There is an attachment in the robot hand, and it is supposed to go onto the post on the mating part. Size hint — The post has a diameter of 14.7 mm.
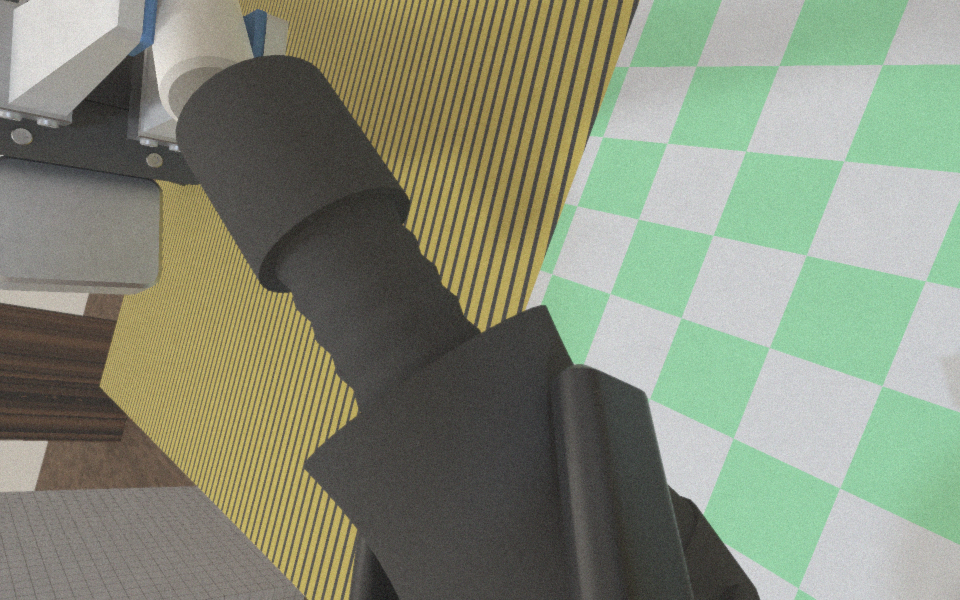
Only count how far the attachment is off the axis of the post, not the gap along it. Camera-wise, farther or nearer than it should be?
Nearer

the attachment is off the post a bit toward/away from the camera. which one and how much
toward, 3.3 mm

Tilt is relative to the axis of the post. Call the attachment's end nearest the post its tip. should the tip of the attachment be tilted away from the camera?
yes

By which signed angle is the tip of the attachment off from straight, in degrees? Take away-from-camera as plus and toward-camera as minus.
-9°

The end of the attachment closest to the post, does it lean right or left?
It leans left.

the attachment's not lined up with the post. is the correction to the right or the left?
to the left

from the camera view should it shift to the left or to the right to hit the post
to the left

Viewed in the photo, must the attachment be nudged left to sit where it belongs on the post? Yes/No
Yes
